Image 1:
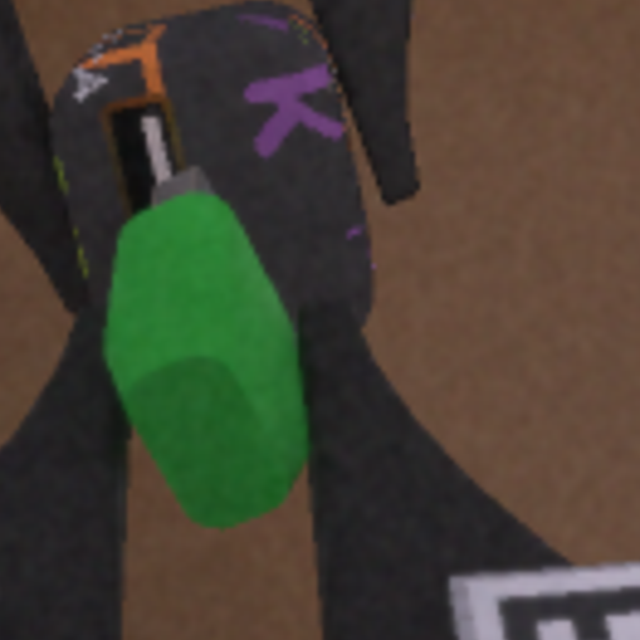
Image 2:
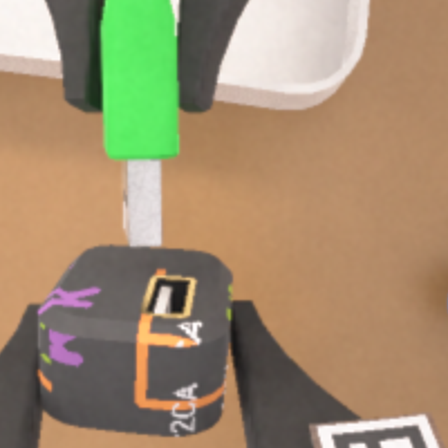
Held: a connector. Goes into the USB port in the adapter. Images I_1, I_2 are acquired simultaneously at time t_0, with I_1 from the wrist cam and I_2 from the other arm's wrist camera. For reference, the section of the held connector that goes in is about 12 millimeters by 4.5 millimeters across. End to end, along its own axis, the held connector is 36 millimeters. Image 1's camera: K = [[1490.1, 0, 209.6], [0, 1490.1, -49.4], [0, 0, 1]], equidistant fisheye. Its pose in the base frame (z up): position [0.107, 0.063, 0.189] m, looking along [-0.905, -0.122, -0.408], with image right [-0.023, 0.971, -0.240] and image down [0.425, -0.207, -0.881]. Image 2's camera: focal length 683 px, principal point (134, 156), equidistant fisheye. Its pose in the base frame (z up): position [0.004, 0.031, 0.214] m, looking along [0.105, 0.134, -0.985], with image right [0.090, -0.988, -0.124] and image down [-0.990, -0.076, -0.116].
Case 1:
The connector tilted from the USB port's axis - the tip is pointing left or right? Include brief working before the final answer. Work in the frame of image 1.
Tip at (206, 233)
30 mm back along its center line: (208, 400)
If it were straight, that would be at (172, 370)
The difference has a component of 44.4 px right
At about 15.04 px/mm, that's 44.4 / 15.04 = 3.0 mm
Its rear end leans asin(3.0 / 30) = 6° that way, so its tip points left
=> left

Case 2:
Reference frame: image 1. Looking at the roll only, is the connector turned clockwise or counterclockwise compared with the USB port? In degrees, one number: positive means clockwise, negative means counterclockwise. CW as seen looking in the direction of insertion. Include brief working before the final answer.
Across its tip, its midline runs from (183, 244) to (230, 222)
Matched to the USB port, that would run from (180, 238) to (232, 227)
So it's rolled about 13° counterclockwise
=> -13

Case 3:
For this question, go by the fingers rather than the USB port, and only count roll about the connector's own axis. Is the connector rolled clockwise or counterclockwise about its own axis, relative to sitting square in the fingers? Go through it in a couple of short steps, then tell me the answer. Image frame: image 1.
Across its tip, its midline runs from (183, 244) to (230, 222)
Square in the fingers, that would run from (180, 233) to (233, 232)
So it's rolled about 25° counterclockwise
=> counterclockwise

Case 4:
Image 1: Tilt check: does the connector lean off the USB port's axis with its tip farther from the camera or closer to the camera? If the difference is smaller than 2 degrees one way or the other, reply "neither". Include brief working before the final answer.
Tip at (206, 233)
30 mm back along its center line: (208, 400)
If it were straight, that would be at (172, 370)
The difference has a component of 18.8 px farther from the camera
At about 13.59 px/mm, that's 18.8 / 13.59 = 1.4 mm
Its rear end leans asin(1.4 / 30) = 3° that way, so its tip points closer to the camera
=> closer

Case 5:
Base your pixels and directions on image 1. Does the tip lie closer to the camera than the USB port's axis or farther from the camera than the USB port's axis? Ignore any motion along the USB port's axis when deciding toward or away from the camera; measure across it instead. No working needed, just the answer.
farther

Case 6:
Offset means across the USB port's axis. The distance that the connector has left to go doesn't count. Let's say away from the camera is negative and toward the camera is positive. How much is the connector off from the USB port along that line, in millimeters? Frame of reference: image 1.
-1.6 mm

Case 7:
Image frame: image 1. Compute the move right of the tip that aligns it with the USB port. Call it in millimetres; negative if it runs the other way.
-6.3

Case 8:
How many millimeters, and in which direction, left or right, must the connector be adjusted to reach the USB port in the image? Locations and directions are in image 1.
6.3 mm, left

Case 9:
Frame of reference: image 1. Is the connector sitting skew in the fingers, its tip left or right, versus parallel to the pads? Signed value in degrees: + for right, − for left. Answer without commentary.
0
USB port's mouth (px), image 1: (150, 172)
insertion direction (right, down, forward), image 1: [0.07, -0.12, 0.99]
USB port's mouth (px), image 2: (169, 295)
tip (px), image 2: (141, 237)
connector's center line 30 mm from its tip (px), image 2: (136, 24)
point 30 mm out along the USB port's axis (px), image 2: (177, 78)
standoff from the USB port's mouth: 6.8 mm
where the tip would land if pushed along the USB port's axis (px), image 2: (140, 280)
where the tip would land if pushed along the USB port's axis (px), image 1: (212, 210)

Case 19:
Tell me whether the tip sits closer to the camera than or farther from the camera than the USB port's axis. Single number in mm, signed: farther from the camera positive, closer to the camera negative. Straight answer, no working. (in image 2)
5.0
